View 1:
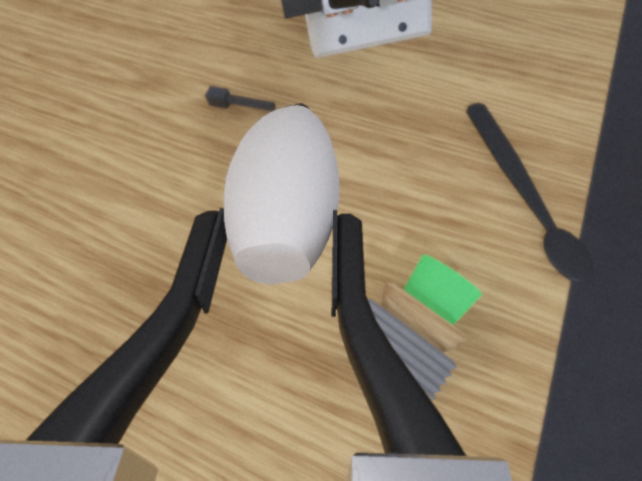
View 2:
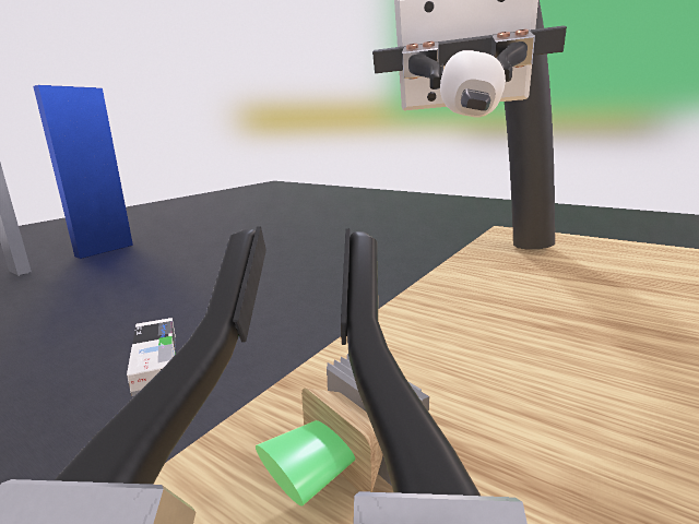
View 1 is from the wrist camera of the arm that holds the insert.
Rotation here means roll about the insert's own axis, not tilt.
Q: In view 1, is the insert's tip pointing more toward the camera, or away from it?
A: away
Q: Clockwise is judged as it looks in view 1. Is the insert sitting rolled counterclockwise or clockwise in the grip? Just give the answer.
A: counterclockwise
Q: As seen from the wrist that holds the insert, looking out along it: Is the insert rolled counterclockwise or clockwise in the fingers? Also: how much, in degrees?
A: 16° counterclockwise
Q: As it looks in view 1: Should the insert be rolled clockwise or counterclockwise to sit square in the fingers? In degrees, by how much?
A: 16° clockwise
